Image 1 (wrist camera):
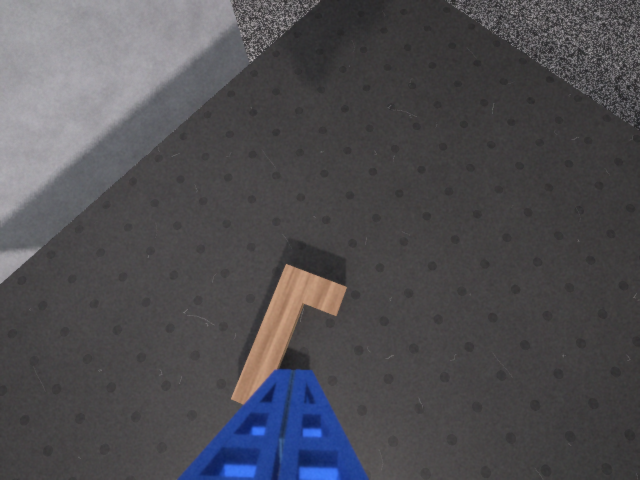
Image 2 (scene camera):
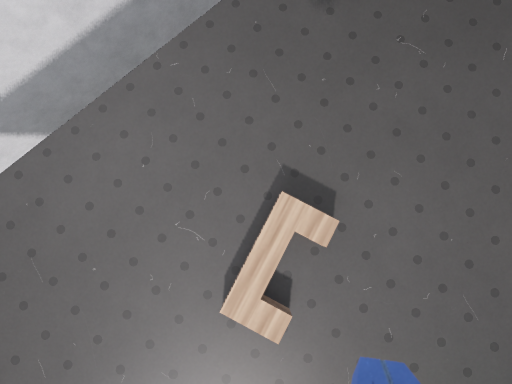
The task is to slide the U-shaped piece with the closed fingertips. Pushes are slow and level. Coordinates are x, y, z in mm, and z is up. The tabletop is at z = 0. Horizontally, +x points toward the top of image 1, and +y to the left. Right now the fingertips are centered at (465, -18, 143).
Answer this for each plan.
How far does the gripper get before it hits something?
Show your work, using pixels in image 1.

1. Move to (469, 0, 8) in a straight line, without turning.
Path of the gripper's tip: (293, 380) to (288, 339)
Height above the table: 143 mm to 8 mm
After 126 mm, a finger hits the U-shaped piece at (285, 345).
Answer: About 126 mm
